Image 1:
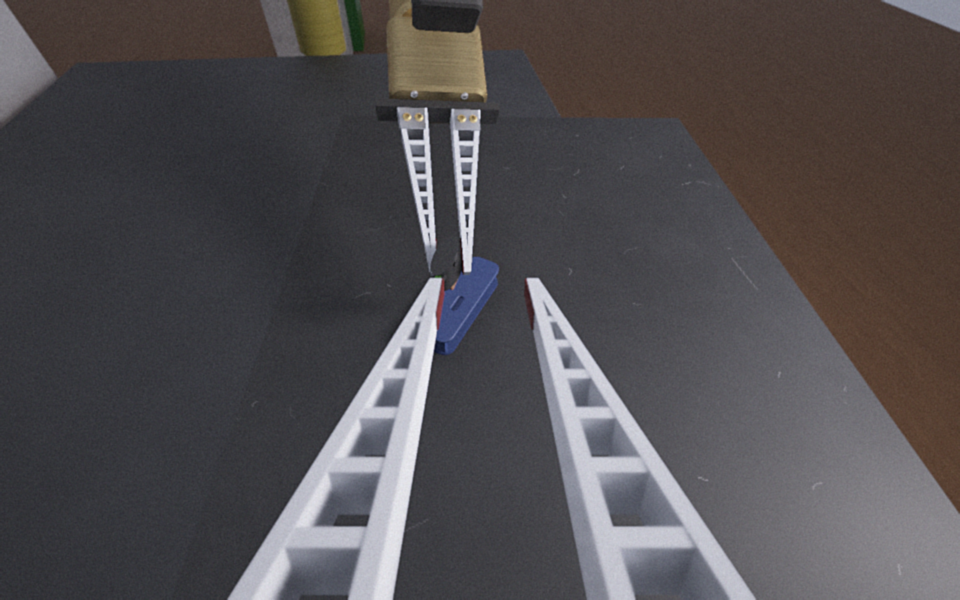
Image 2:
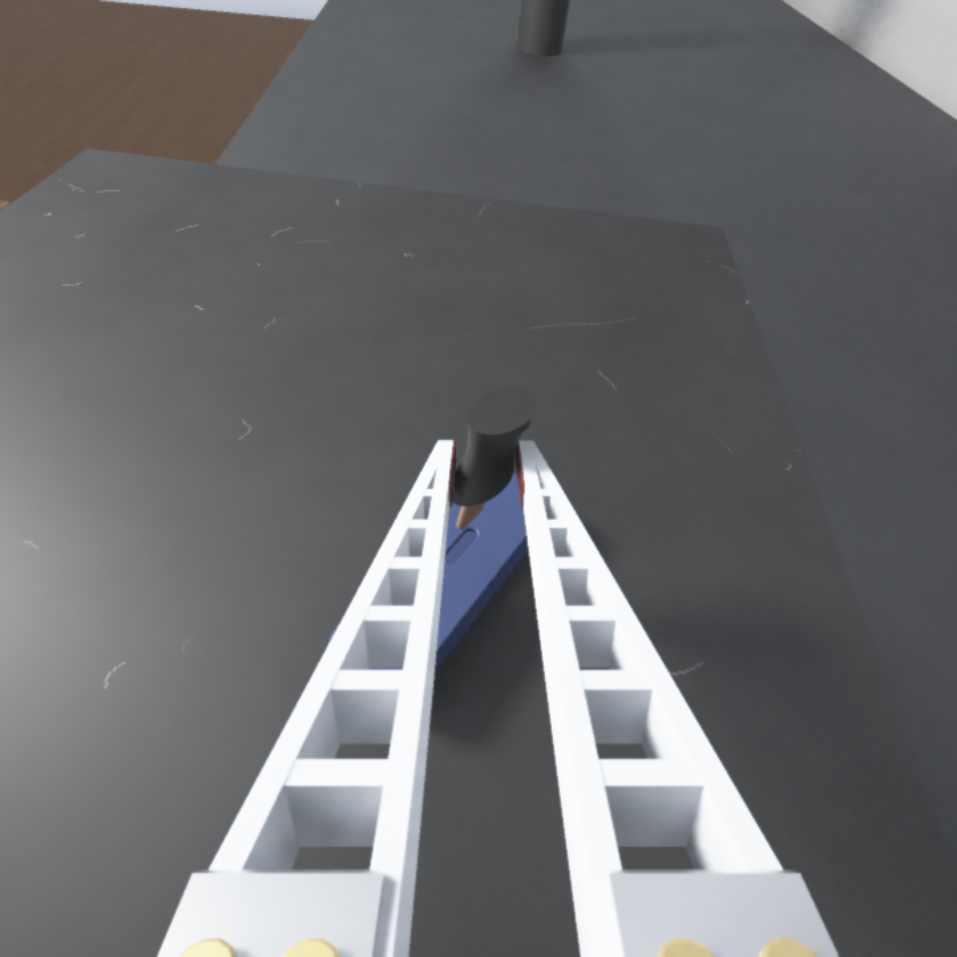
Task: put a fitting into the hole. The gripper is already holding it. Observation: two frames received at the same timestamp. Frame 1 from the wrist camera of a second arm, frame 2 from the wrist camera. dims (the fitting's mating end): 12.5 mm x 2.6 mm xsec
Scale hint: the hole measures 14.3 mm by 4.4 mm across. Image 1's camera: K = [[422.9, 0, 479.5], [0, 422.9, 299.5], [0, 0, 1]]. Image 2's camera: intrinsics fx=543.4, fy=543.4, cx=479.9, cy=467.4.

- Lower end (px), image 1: (454,282)
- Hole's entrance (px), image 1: (457,303)
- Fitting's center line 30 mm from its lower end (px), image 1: (446,260)
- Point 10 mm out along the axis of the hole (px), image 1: (457,293)
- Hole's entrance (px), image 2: (461,544)
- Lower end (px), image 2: (469,517)
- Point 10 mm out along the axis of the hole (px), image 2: (463,527)
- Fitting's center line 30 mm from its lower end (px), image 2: (497,429)
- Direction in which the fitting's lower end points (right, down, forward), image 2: [-0.24, 0.78, 0.58]
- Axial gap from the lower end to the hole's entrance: 19 mm
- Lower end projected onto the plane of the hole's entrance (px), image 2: (465,551)
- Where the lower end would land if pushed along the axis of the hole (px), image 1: (455,300)

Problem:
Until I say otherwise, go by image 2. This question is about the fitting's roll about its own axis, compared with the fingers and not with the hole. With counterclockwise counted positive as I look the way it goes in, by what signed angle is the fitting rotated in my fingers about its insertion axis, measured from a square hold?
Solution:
-29°

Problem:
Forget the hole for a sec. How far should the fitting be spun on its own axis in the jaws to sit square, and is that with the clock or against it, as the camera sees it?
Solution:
29 degrees against the clock

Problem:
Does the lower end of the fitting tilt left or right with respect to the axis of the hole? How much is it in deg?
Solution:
Left, 9°

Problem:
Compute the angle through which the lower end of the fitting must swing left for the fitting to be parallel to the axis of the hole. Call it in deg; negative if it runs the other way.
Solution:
-9

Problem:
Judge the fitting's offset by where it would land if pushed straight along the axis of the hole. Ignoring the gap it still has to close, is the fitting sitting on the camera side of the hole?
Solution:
Yes

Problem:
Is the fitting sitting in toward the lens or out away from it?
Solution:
in

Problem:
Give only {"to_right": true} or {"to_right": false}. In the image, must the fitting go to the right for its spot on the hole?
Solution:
{"to_right": false}

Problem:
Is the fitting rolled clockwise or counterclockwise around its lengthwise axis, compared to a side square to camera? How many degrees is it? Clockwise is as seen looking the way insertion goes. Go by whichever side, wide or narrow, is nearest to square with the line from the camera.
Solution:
Clockwise, 18°

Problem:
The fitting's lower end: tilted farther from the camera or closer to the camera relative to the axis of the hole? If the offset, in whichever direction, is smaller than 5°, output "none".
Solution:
Closer

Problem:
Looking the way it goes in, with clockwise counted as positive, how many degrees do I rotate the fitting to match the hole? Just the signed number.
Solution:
+4

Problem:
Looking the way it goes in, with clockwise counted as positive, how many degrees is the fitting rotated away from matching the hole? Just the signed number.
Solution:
-4
